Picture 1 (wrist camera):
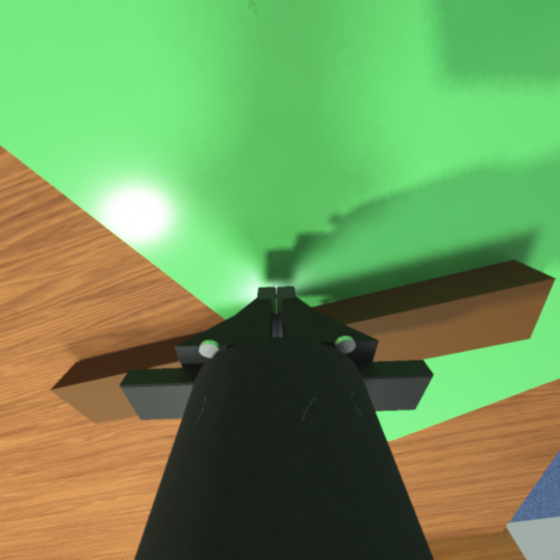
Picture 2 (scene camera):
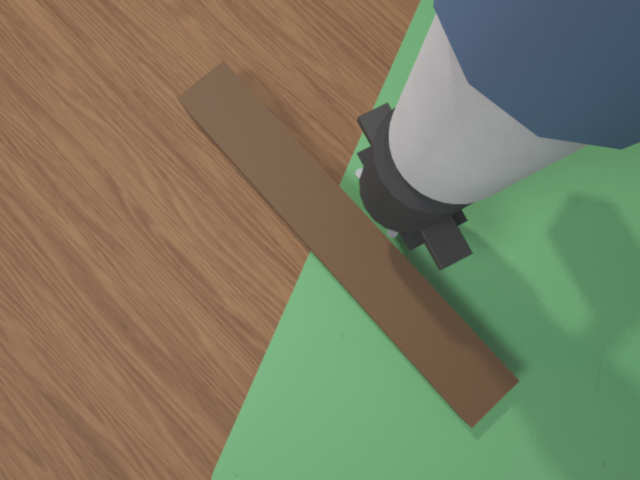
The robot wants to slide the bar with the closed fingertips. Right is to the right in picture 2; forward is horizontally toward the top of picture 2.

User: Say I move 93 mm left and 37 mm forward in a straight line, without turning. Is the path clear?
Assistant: No
